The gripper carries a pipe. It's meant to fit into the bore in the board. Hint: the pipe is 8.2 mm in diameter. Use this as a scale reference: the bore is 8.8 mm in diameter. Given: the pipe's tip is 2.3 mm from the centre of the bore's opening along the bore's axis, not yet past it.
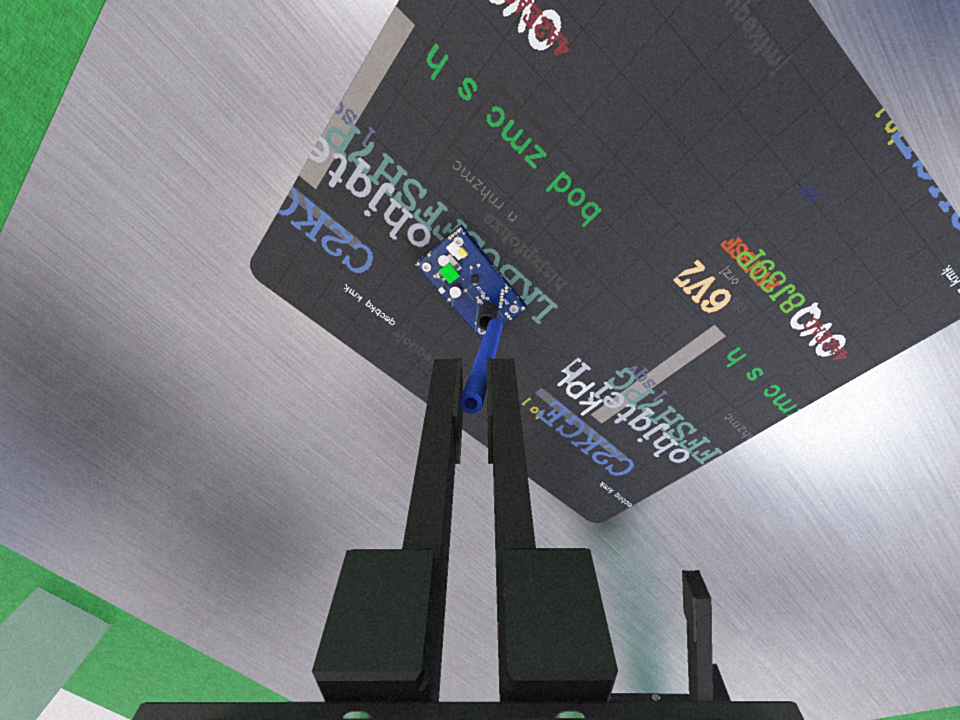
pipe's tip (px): (495, 325)
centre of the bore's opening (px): (486, 322)
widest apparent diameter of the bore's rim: 15 px
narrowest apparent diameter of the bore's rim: 13 px
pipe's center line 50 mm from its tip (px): (487, 349)
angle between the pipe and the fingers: 15 degrees
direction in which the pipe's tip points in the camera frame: [0.11, -0.31, 0.94]
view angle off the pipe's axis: 14 degrees
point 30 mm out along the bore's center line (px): (480, 347)
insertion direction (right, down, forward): [0.12, -0.52, 0.84]
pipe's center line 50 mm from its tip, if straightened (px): (486, 371)
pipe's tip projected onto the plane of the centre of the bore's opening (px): (495, 323)

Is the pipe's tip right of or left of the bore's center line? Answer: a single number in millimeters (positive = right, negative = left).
5.7

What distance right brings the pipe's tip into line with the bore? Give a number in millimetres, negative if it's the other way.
-5.7

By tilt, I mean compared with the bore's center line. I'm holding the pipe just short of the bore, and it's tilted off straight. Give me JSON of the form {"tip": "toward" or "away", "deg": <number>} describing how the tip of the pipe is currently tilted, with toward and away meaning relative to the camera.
{"tip": "away", "deg": 13}
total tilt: 13 degrees
